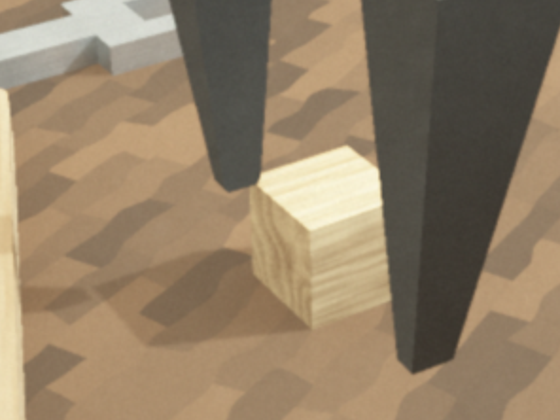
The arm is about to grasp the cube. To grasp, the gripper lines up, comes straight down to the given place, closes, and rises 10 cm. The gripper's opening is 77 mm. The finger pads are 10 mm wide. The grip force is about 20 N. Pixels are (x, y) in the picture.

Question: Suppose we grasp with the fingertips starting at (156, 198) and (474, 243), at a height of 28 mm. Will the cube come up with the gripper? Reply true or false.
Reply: false
